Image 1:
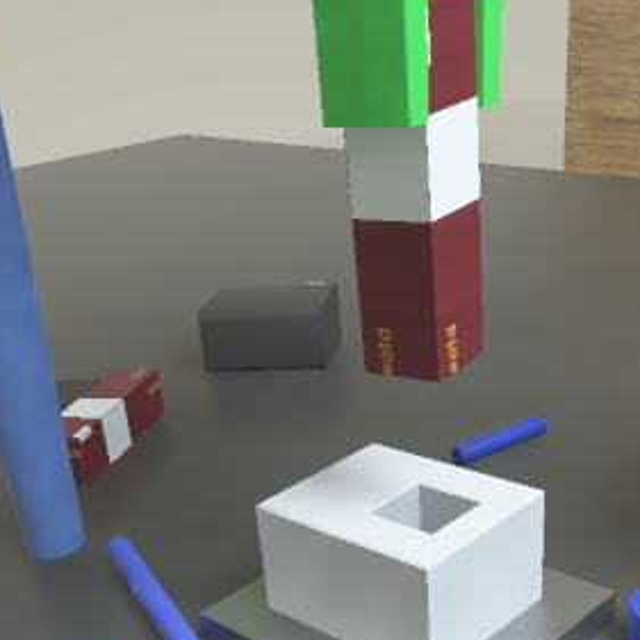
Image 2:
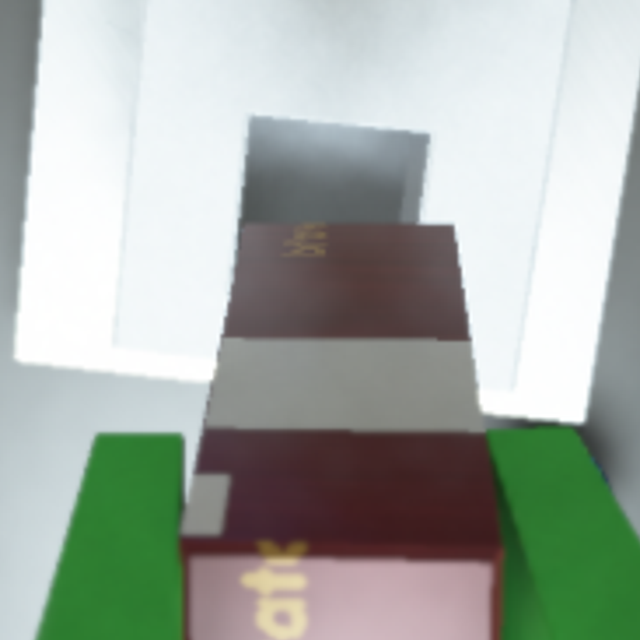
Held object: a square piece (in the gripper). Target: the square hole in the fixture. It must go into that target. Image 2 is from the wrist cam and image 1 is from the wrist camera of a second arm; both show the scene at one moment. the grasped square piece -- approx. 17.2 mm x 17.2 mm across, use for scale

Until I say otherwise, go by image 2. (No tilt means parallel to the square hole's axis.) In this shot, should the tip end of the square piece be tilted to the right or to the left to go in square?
It should be tilted to the left.
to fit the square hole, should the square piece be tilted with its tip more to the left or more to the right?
left
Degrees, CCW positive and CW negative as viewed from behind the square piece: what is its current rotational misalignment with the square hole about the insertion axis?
7°
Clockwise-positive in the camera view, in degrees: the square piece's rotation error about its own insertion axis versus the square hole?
-7°
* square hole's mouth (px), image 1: [424, 506]
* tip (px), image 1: [424, 364]
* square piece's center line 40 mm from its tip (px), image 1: [412, 155]
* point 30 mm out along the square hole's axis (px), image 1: [419, 375]
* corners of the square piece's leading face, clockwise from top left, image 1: [370, 373], [412, 346], [479, 355], [438, 384]
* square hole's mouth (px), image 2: [329, 212]
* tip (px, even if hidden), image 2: [348, 320]
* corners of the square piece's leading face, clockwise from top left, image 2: [252, 228], [446, 228], [443, 411], [254, 408]
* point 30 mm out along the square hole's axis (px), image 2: [336, 306]
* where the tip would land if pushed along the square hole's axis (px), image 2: [339, 218]
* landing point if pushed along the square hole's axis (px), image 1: [429, 505]
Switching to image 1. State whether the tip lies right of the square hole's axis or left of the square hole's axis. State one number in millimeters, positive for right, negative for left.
1
